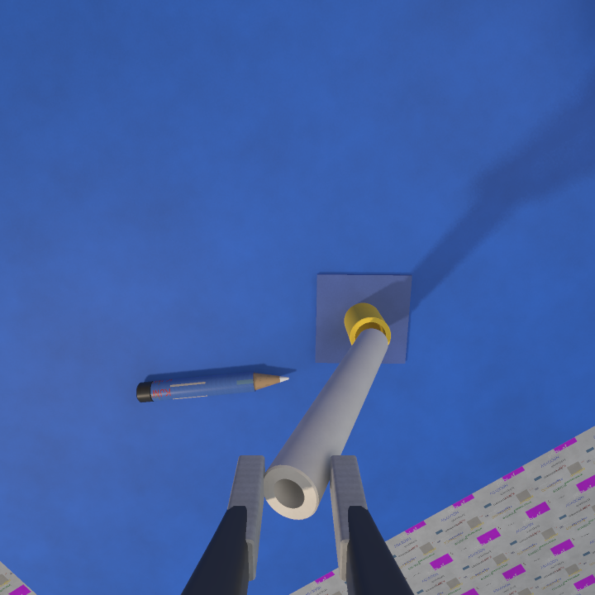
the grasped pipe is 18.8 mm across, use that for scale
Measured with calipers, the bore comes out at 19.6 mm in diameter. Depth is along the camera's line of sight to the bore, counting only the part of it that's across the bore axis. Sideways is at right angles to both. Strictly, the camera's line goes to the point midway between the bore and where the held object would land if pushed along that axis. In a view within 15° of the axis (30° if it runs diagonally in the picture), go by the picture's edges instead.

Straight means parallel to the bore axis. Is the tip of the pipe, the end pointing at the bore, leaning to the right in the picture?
Yes
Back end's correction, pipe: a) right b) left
a
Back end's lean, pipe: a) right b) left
b
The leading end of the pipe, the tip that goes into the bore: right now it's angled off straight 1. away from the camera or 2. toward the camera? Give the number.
1
